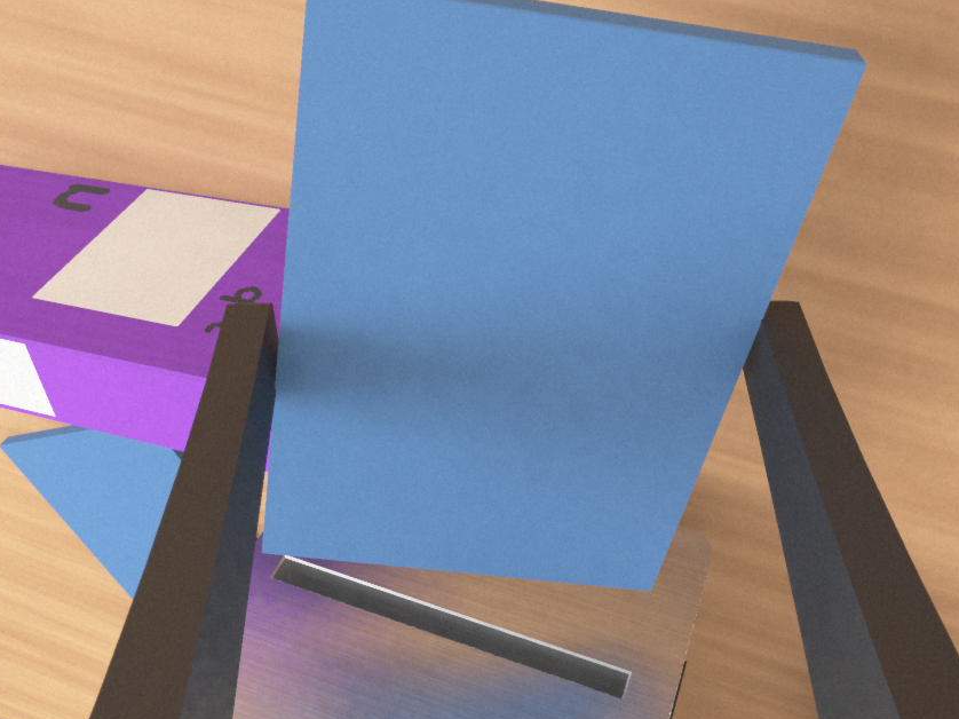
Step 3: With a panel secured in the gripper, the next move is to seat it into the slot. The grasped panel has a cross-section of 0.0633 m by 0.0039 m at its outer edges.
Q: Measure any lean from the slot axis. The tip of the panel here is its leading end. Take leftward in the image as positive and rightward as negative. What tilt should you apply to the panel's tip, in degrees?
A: -8°
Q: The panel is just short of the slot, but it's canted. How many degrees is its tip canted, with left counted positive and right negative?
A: +8°
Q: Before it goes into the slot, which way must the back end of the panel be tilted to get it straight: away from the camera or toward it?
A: The back end must be tilted 3° toward the camera.
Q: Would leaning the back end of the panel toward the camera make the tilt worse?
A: No
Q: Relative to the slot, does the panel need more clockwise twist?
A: Yes.
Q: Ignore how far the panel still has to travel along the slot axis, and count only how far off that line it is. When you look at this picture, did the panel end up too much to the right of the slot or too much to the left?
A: right
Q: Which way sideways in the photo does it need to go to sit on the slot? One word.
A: left
